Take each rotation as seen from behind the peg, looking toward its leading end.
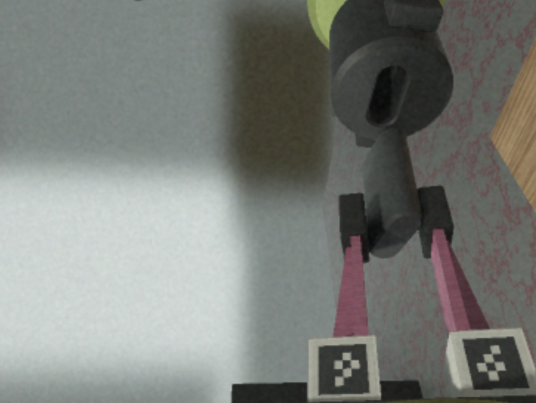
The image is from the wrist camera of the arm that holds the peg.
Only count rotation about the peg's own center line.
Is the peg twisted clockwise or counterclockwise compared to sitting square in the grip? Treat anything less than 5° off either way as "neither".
clockwise
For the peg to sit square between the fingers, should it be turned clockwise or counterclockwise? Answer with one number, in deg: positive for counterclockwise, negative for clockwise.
27
